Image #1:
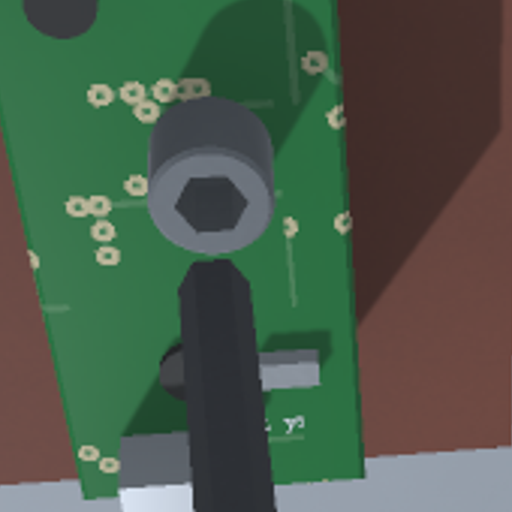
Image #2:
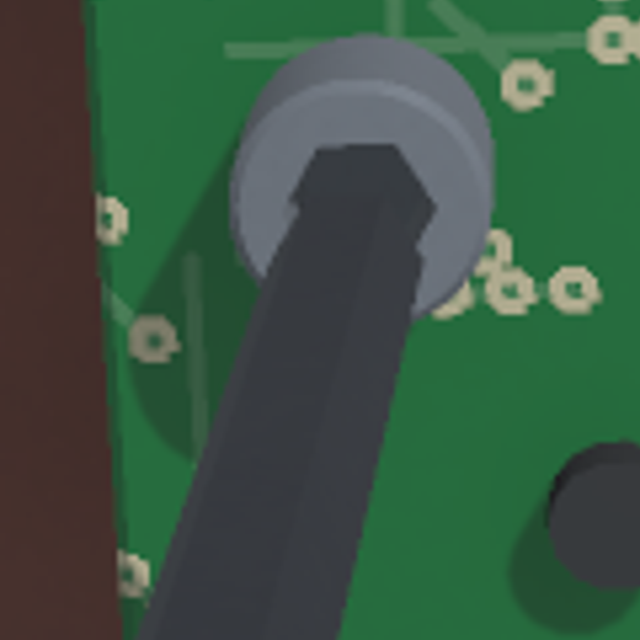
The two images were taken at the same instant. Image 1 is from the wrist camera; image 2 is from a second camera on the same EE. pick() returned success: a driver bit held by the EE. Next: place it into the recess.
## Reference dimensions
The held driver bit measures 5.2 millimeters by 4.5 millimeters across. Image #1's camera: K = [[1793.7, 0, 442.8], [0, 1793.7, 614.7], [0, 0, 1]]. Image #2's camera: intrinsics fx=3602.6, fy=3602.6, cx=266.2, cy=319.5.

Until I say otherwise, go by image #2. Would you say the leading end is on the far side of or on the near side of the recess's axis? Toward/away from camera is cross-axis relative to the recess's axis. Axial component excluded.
Near side

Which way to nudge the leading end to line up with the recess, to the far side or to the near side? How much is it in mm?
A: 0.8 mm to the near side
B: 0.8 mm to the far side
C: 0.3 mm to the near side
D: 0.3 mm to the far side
B

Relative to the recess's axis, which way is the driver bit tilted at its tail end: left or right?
Left

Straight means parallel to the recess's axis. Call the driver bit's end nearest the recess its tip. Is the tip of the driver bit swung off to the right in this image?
Yes.

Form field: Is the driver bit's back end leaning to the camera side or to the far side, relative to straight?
The back end leans 2° to the far side.

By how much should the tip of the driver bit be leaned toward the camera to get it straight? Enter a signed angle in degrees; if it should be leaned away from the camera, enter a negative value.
-2°
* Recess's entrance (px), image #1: (211, 204)
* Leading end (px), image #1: (213, 283)
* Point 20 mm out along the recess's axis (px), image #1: (215, 374)
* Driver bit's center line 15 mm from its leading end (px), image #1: (226, 414)
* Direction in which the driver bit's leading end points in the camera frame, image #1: [-0.14, -0.71, 0.68]
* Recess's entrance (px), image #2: (359, 210)
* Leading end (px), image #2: (348, 256)
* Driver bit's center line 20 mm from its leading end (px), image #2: (285, 471)
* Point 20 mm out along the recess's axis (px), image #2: (331, 387)
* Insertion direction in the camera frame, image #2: [0.07, -0.30, 0.95]
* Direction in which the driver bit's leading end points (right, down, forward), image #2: [0.11, -0.33, 0.94]
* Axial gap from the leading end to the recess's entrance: 8.7 mm
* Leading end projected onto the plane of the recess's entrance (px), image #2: (359, 188)
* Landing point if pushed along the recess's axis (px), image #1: (212, 213)
